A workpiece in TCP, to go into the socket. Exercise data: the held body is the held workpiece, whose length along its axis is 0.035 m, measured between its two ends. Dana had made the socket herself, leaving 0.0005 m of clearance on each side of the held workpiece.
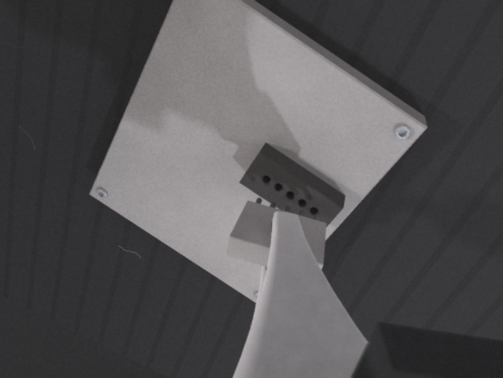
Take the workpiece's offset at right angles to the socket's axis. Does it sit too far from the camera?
Yes.
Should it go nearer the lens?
Yes
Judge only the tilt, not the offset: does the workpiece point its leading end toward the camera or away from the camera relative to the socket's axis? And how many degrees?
7 deg away
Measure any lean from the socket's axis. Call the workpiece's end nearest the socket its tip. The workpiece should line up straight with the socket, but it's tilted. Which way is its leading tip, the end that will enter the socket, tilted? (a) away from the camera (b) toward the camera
a
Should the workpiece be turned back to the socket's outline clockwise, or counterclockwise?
clockwise
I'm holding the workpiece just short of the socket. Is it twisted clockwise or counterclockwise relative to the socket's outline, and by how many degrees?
Counterclockwise, 19 degrees.
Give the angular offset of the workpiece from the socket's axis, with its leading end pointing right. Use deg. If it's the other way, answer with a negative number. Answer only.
-2
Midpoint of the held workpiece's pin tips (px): (287, 208)
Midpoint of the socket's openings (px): (290, 195)
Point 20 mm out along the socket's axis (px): (278, 224)
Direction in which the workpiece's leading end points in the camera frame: [0.20, -0.36, 0.91]
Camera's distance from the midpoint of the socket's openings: 15.9 cm
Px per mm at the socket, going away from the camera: 2.5
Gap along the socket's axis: 6.8 mm
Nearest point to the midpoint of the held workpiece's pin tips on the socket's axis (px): (286, 204)
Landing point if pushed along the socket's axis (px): (291, 199)
